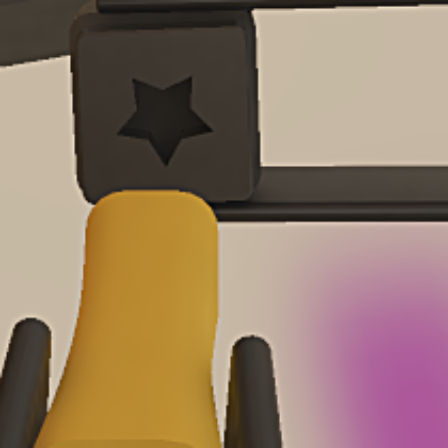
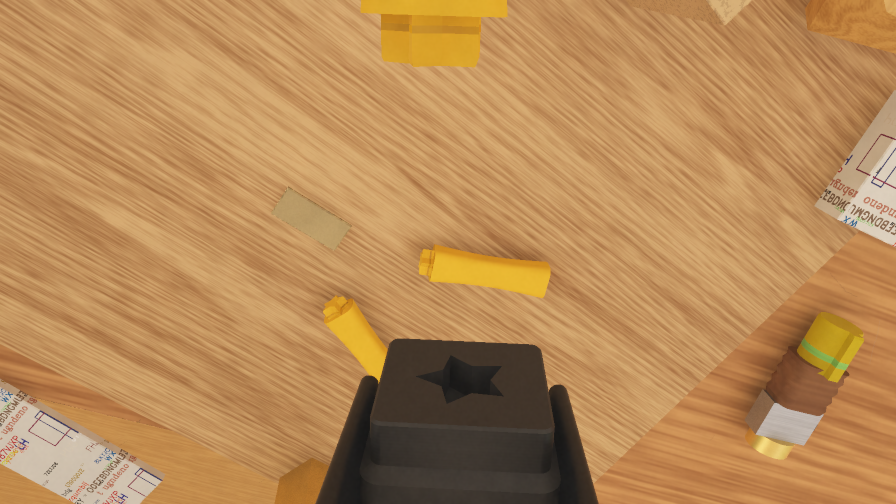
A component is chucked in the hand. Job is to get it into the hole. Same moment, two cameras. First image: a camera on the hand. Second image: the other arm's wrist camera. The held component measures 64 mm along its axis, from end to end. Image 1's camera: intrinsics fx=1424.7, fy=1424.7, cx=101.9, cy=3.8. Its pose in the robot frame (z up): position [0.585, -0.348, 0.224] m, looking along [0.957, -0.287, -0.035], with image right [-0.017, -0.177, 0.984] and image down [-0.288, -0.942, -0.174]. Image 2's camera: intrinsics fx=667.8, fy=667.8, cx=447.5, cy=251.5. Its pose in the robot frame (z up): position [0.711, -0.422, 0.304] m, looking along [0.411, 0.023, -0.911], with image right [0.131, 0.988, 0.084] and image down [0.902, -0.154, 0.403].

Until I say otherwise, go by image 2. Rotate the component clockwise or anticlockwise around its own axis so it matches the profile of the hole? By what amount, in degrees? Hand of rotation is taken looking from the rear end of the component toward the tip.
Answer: Anticlockwise, 2°
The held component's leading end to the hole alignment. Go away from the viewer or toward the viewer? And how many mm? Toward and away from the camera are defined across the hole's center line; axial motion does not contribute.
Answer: Toward, 0.5 mm
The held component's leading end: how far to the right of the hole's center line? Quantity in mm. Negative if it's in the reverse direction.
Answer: -5.2
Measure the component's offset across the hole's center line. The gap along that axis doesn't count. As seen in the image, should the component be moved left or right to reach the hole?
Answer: Right
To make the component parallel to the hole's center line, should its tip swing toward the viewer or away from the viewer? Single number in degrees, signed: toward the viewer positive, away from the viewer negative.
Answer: 0
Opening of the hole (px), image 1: [163, 117]
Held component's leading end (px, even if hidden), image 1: [153, 254]
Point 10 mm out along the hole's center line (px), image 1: [162, 134]
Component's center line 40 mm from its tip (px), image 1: [139, 411]
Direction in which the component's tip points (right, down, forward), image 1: [0.06, -0.14, 0.99]
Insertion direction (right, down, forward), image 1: [0.06, -0.14, 0.99]
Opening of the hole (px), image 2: [463, 378]
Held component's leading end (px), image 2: [434, 63]
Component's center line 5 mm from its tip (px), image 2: [435, 20]
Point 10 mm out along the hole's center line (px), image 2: [466, 317]
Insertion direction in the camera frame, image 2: [-0.03, 0.94, 0.35]
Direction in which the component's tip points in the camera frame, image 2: [-0.03, 0.94, 0.35]
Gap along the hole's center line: 44.3 mm
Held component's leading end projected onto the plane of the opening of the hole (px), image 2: [428, 375]
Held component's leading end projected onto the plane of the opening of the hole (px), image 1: [162, 154]
